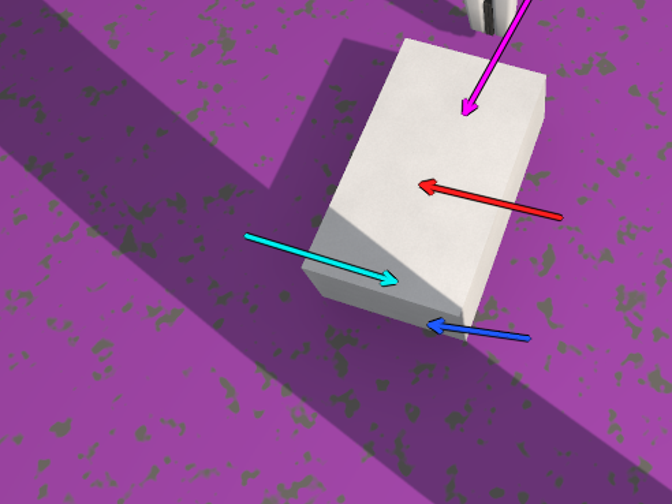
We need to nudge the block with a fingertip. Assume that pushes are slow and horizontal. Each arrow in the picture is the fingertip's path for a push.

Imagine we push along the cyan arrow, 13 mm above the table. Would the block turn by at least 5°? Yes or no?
Yes

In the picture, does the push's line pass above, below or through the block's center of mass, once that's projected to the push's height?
Below it

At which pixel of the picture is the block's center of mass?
(434, 185)

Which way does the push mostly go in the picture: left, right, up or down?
right

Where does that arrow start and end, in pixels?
From (246, 235) to (394, 281)
